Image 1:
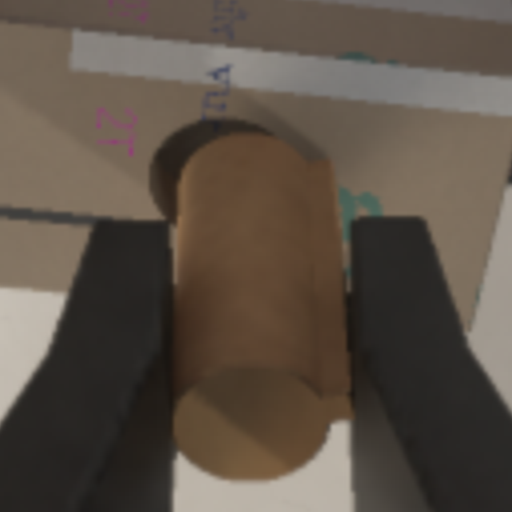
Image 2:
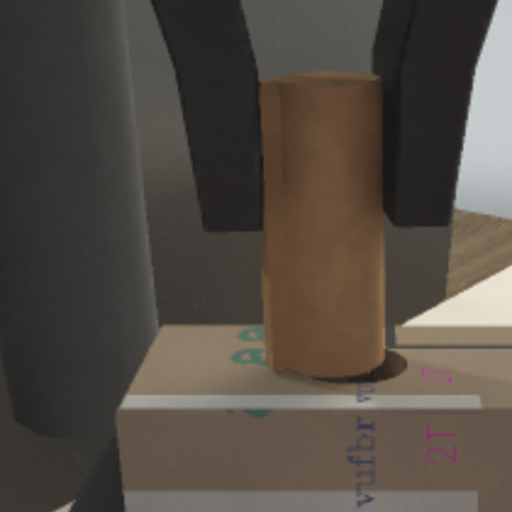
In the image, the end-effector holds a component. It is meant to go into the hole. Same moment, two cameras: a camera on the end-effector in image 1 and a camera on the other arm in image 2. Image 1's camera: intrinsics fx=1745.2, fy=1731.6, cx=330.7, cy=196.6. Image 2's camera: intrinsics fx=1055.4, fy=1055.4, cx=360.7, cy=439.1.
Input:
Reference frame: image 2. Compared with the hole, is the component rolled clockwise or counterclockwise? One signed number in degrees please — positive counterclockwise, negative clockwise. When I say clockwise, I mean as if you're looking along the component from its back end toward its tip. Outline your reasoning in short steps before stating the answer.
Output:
Across its tip, its midline runs from (277, 368) to (387, 353)
Matched to the hole, that would run from (275, 361) to (391, 360)
So it's rolled about 20° counterclockwise
So: 20
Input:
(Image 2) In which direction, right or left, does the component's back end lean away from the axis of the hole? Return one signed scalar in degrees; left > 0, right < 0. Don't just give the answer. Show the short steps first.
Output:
Tip at (333, 360)
30 mm back along its center line: (327, 108)
If it were straight, that would be at (330, 108)
The difference has a component of 2.9 px left
At about 8.98 px/mm, that's 2.9 / 8.98 = 0.3 mm
Its back end leans asin(0.3 / 30) = 1° that way, so its tip points right
So: 1
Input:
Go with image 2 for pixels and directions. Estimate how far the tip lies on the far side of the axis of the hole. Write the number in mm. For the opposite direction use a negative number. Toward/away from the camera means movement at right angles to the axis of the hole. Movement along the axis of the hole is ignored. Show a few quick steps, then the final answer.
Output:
Image 2: tip at (333, 360), hole at (352, 363)
Image 1: tip at (247, 188), hole at (222, 180)
Let g be the gap along the axis, d the offset away from image 2's camera, and s the offset to the right in image 2
s ≈ -2.3 mm
In image 2 it looks 0.4 mm out along the axis: 0.93 g + 0.36 d = 0.4
In image 1 it looks 0.6 mm out along the axis: 0.54 g + 0.84 d - 0.06 s = 0.6
Solving: g = 0.3 mm, d = 0.4 mm
So: 0.4
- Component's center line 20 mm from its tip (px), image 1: (248, 320)
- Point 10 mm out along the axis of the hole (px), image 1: (221, 243)
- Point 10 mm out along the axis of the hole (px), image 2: (351, 285)
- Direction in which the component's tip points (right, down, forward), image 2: [0.01, 0.91, 0.42]
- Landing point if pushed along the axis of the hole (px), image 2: (333, 362)
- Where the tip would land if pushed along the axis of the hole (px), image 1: (247, 186)
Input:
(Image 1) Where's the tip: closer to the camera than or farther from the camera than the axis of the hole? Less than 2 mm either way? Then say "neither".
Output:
neither
